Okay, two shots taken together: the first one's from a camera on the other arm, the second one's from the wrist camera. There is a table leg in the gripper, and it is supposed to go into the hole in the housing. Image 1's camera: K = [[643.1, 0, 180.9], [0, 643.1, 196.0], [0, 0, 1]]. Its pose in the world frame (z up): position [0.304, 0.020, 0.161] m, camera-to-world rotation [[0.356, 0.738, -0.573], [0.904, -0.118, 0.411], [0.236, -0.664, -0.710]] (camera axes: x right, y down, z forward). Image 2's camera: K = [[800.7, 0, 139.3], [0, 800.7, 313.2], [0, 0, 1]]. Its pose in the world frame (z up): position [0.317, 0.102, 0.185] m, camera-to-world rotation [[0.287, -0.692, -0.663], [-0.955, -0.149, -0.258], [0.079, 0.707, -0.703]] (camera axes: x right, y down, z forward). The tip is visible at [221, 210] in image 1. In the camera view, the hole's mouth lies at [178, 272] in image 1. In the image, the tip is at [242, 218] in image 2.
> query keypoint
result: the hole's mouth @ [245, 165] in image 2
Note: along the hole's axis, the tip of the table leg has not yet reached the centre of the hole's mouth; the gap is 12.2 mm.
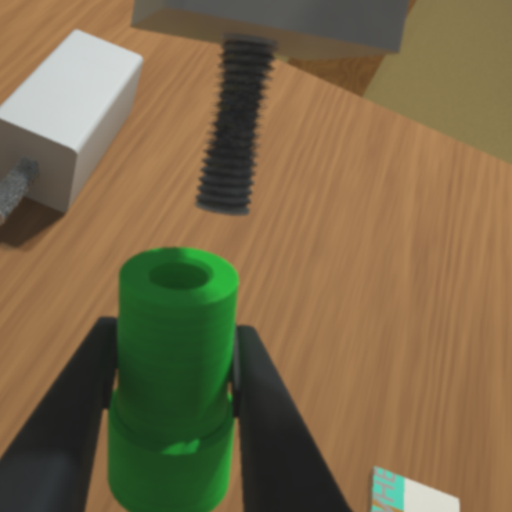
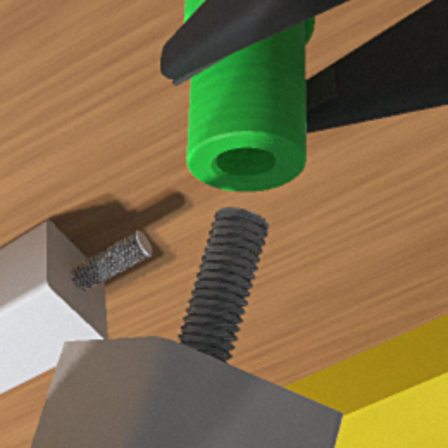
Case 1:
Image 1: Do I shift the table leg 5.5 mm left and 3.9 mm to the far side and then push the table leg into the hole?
No. Tilt the table leg's tail end 5.6° left and 13.7° to the near side, pivoting on its tip. Then make that move, and slide it straight in.
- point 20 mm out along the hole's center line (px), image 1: [185, 144]
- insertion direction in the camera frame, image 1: [-0.05, 0.93, 0.37]
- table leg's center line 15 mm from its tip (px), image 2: [213, 319]
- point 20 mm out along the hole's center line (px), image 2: [243, 288]
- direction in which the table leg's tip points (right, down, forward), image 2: [0.29, -0.93, 0.22]
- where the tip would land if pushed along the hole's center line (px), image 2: [244, 142]
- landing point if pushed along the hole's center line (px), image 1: [215, 287]

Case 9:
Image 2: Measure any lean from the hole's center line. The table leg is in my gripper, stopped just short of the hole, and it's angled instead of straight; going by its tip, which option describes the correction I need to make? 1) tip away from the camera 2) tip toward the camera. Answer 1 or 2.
1

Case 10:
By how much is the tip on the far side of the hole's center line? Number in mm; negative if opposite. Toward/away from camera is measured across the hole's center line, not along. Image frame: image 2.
-6.8

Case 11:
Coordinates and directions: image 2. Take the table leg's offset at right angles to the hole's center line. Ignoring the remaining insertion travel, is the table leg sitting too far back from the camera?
No.
